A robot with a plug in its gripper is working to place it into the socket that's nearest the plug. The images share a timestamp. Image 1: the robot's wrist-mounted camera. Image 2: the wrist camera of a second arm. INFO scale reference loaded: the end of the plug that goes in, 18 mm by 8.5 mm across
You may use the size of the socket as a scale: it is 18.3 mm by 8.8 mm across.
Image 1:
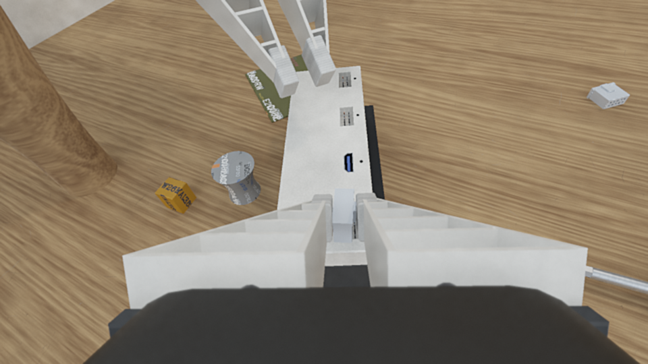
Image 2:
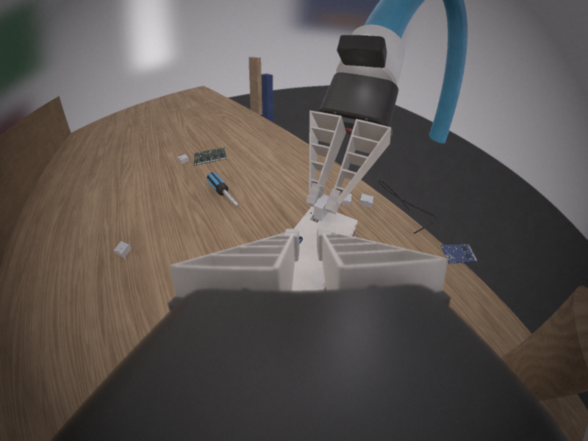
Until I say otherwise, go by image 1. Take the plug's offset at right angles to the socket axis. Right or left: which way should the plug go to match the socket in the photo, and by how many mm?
Right, 4 mm

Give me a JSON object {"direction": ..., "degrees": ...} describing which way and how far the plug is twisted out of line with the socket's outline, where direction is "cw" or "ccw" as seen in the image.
{"direction": "cw", "degrees": 5}

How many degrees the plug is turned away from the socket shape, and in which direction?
5° clockwise

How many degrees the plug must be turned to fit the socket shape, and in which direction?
5° counterclockwise

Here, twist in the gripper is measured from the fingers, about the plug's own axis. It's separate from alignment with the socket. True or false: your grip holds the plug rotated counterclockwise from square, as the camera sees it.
False

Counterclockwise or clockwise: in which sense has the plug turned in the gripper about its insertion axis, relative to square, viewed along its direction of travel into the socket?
Clockwise

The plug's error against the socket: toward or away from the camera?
Toward

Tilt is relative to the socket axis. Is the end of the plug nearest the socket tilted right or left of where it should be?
left
